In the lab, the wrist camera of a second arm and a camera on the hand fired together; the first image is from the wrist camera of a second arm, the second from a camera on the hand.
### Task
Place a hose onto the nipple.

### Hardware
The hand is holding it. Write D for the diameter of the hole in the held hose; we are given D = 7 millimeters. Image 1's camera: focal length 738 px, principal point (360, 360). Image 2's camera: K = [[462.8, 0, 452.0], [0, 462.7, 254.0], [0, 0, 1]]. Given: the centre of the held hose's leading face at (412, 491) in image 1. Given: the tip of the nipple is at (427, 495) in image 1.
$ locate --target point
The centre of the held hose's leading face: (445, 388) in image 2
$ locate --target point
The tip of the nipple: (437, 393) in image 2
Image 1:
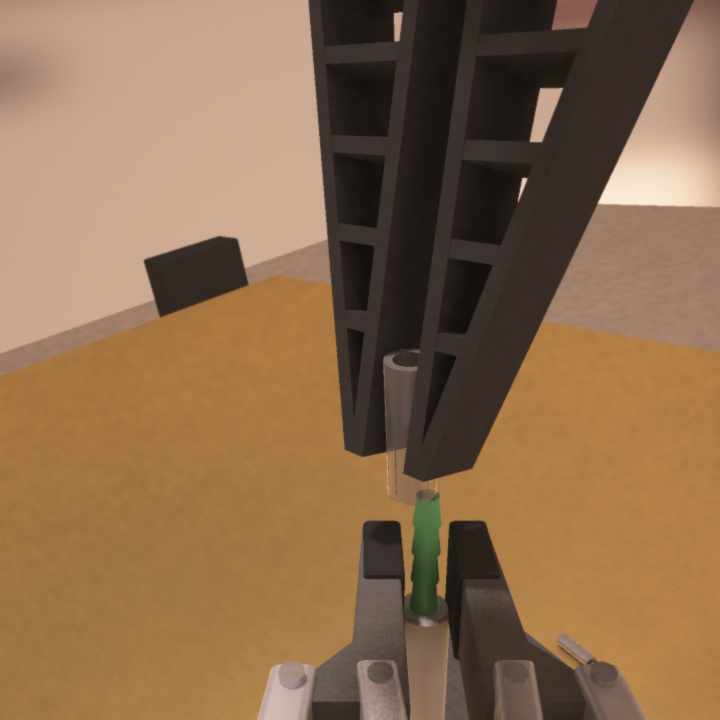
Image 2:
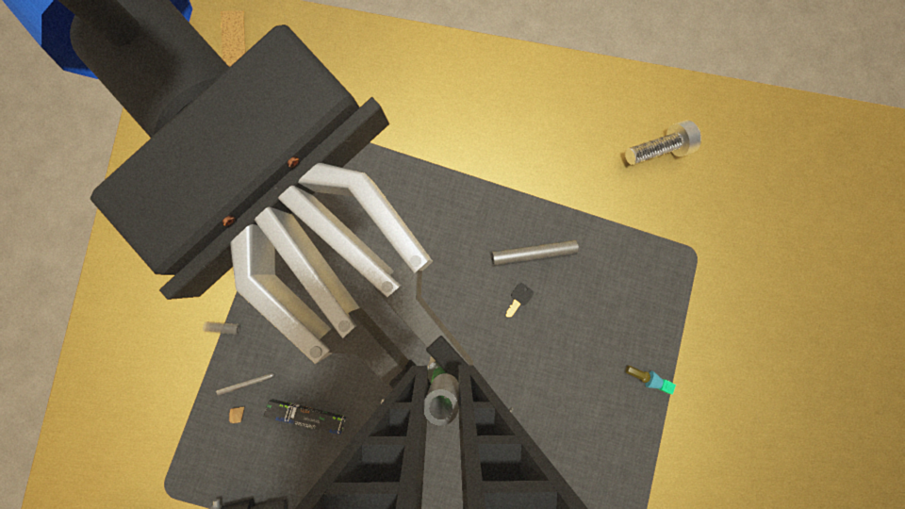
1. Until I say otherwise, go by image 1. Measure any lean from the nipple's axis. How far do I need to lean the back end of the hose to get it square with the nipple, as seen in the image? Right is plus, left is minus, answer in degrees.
2°
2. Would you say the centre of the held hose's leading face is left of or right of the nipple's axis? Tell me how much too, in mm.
left, 3 mm
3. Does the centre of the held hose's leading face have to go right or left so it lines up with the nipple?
right
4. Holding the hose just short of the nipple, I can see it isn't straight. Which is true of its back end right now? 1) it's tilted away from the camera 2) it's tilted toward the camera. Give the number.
2
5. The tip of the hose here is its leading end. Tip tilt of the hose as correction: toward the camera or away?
As correction, the tip should be tilted 5° toward the camera.
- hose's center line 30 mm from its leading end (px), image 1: (409, 367)
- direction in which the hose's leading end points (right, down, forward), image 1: [0.04, 0.90, 0.42]
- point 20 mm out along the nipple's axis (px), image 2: (435, 410)
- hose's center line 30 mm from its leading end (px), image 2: (441, 406)
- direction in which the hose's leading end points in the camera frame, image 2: [0.03, 0.11, 0.99]
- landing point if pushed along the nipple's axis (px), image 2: (445, 387)
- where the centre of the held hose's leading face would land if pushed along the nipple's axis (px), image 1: (412, 494)
